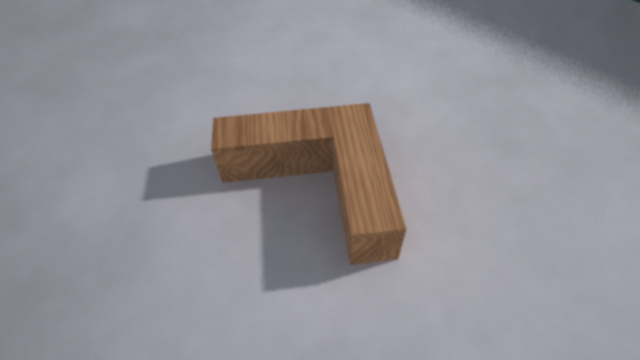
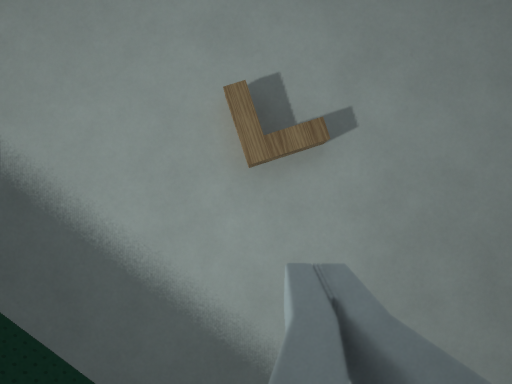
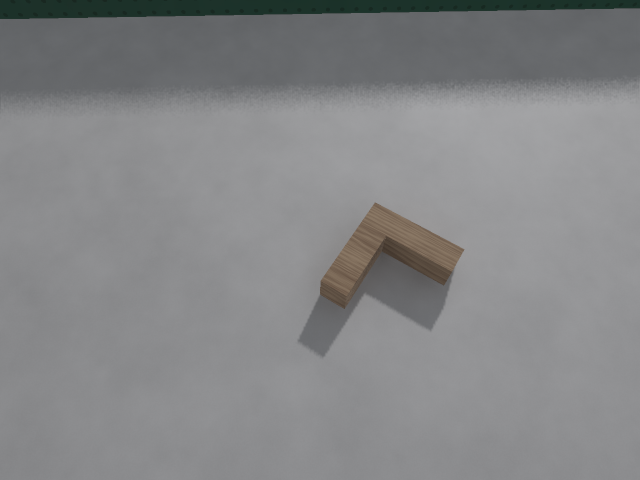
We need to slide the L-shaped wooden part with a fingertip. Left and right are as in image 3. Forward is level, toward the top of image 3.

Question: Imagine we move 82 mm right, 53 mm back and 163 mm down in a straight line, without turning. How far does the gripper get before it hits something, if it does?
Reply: About 179 mm
